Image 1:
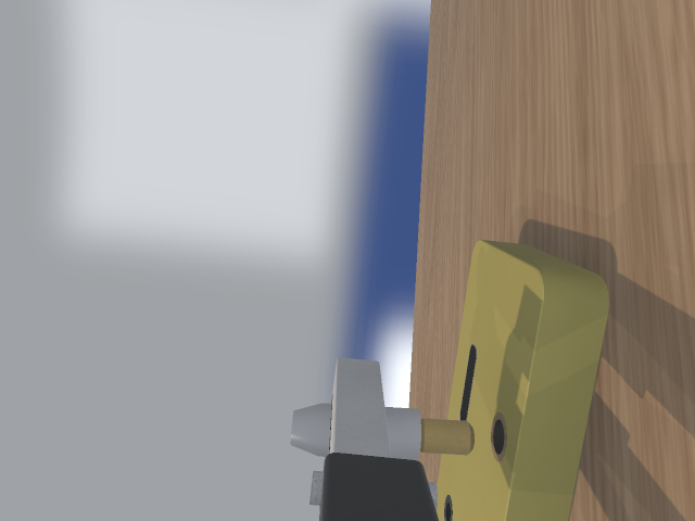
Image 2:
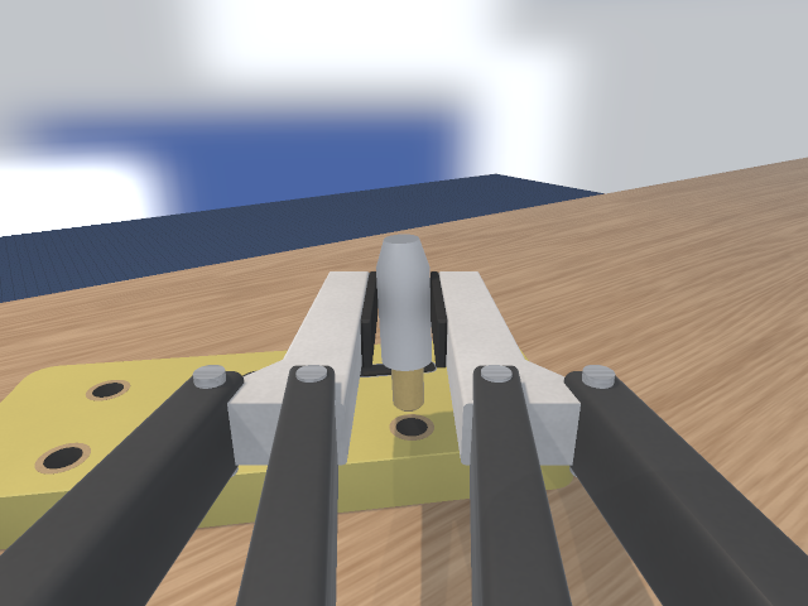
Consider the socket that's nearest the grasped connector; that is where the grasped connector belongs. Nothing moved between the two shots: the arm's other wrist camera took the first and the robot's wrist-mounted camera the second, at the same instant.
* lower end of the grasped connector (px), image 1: (471, 438)
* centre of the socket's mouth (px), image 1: (498, 436)
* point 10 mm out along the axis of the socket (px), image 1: (460, 433)
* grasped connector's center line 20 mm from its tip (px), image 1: (393, 433)
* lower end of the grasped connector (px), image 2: (408, 405)
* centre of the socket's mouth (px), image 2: (411, 426)
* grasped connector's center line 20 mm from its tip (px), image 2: (405, 337)
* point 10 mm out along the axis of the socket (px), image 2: (412, 394)
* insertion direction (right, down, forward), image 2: [0.00, 0.93, 0.38]
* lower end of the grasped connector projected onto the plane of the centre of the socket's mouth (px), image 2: (408, 427)
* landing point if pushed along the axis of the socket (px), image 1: (498, 440)
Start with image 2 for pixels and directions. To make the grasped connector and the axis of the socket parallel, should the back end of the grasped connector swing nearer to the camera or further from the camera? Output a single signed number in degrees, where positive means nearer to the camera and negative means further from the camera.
0
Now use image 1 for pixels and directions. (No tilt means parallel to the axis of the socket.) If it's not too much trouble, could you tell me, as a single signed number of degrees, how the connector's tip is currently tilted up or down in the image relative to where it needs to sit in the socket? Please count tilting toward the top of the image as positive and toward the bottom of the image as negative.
+2°
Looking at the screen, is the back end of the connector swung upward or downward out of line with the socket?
downward
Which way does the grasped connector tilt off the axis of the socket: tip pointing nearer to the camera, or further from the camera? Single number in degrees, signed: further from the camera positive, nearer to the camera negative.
-1
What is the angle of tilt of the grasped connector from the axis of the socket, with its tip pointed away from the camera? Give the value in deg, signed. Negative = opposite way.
-1
